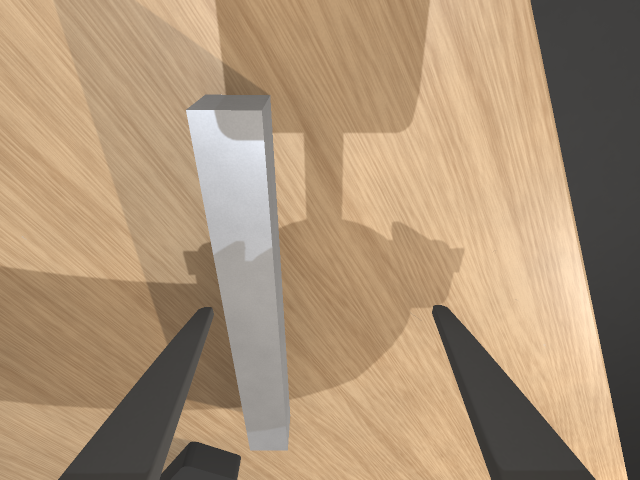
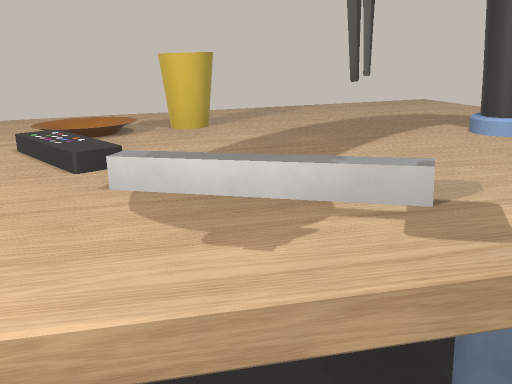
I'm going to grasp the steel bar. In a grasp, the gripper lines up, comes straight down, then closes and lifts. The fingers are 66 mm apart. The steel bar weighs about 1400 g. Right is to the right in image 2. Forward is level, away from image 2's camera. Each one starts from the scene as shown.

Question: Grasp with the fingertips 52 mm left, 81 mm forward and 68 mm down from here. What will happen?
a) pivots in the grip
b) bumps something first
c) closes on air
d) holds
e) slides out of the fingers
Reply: b

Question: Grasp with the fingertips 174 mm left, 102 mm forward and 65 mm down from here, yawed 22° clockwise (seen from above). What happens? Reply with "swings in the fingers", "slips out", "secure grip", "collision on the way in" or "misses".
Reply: slips out

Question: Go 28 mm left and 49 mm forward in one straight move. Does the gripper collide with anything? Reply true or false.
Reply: false

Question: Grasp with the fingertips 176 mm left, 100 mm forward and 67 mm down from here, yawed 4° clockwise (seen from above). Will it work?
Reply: No

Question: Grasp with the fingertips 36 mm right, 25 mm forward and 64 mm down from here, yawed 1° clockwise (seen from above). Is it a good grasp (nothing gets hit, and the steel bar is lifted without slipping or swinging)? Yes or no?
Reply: No

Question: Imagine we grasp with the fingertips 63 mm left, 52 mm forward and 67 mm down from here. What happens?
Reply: It's held firmly, and lifts cleanly.

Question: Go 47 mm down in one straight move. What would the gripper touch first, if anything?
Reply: Nothing

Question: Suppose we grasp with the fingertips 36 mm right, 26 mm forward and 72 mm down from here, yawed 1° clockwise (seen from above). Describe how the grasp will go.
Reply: It swings in the fingers, since they grip too far from its center of mass.

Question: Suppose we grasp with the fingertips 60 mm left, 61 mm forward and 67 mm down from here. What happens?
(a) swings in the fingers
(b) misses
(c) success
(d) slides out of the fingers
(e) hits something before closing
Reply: c
